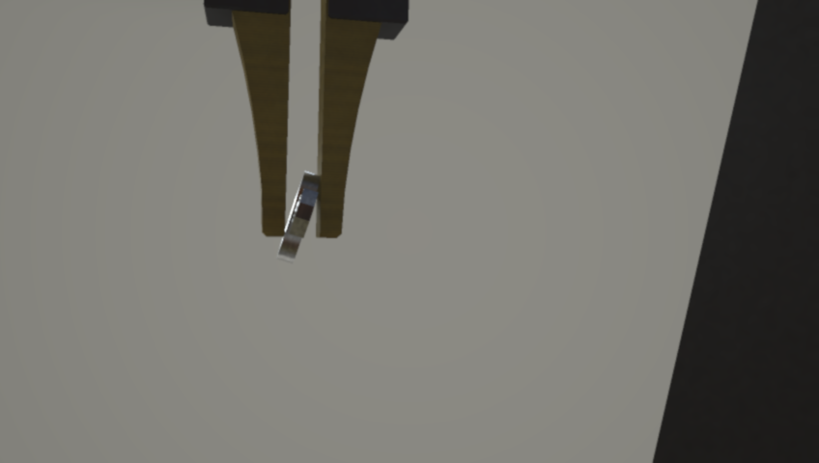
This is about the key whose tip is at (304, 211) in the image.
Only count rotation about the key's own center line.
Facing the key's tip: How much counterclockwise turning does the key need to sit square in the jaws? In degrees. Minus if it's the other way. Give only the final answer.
16
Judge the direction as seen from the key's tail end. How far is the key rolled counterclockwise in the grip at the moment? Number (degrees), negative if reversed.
16
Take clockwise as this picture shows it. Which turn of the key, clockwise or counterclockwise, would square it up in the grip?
Counterclockwise
